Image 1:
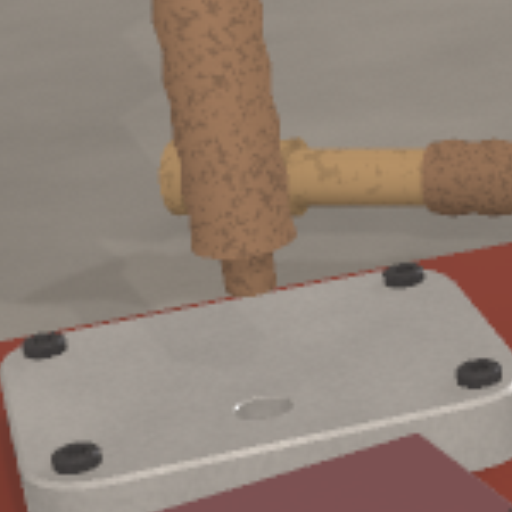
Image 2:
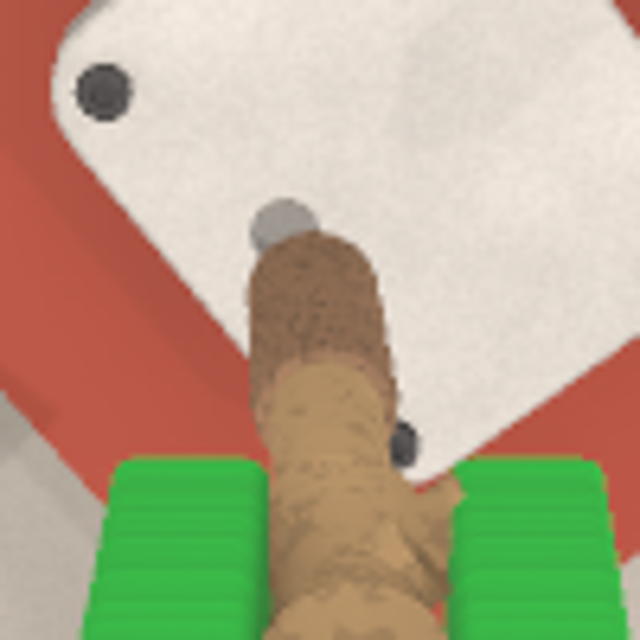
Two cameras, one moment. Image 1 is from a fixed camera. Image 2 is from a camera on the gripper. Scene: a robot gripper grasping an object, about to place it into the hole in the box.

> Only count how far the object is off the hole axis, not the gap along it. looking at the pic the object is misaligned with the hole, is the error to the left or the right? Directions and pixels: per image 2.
to the right
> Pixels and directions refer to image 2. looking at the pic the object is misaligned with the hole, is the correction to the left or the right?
to the left
